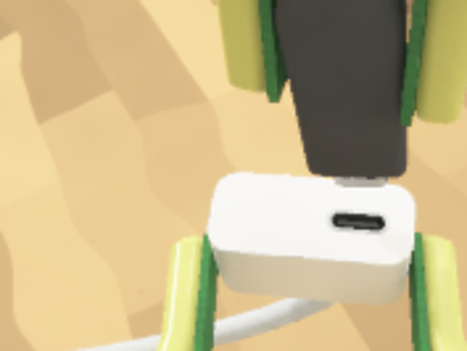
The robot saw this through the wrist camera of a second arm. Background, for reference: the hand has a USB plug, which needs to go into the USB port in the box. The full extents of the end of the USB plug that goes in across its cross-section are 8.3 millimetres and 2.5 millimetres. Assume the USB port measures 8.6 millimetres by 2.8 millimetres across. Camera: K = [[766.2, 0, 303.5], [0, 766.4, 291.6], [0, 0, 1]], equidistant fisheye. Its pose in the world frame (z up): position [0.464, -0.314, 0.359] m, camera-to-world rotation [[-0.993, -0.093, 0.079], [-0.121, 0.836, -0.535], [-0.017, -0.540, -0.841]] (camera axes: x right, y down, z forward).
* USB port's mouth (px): [358, 221]
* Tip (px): [360, 181]
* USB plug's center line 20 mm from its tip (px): [352, 103]
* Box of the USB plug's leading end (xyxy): [333, 173, 387, 188]
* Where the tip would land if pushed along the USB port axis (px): [359, 203]
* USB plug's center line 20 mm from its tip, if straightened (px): [364, 99]
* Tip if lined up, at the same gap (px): [359, 199]
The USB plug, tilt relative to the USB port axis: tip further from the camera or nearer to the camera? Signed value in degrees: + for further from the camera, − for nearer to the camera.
2
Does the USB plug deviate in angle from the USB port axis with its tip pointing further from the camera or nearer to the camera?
Further
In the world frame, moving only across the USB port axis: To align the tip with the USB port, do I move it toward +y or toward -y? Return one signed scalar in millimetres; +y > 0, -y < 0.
3.3
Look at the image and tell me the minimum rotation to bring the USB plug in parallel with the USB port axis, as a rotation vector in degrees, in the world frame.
[2, -4, 1]
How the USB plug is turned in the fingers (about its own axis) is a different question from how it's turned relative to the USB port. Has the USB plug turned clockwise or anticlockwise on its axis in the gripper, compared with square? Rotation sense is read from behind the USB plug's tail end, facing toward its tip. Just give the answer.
Anticlockwise
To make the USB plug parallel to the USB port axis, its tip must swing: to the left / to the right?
Left
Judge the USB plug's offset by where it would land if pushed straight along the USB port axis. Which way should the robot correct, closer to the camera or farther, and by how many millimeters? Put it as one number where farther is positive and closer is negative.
-3.3 mm
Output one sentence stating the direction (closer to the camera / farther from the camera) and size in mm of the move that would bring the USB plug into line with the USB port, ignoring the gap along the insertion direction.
Move it 3.3 mm closer to the camera.
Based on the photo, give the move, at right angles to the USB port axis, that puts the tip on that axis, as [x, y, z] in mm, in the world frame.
[-0.1, 3.3, -0.5]
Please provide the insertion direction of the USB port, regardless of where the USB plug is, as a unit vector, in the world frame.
[0.00, -0.15, -0.99]
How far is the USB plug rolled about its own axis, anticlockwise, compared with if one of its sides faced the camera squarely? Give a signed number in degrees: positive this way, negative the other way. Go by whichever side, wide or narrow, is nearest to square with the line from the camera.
-9
